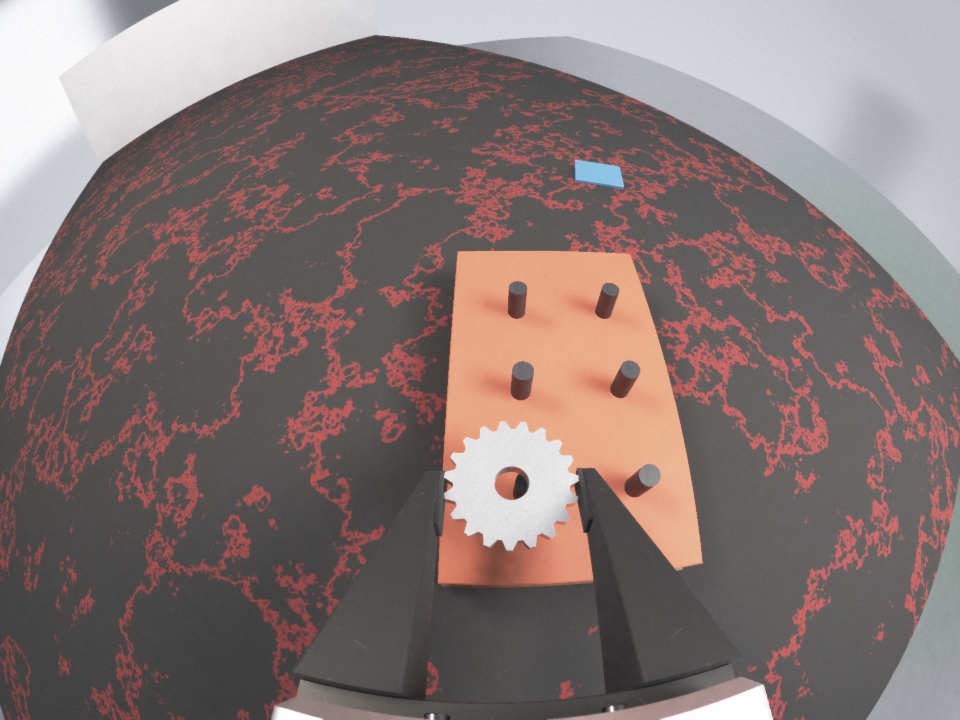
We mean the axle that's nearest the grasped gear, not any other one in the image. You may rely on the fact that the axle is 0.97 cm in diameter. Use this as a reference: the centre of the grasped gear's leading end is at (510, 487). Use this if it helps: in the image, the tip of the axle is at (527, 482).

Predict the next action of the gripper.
Move the grasped gear 6.7 mm to the right and 3.4 mm toward the top of the picture. Then slide it straight on.
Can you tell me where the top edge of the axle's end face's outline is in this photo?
(527, 470)
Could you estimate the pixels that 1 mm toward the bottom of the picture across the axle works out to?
2.5
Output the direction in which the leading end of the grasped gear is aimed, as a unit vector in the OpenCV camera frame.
[0.04, 0.54, 0.84]
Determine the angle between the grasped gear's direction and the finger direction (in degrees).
63.9
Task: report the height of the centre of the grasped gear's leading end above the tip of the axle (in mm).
5.4
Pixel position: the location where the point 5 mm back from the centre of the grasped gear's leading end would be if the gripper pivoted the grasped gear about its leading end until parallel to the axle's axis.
(511, 484)
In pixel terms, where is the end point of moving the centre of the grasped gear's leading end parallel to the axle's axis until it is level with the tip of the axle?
(510, 491)
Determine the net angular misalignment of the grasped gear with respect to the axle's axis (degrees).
0.0
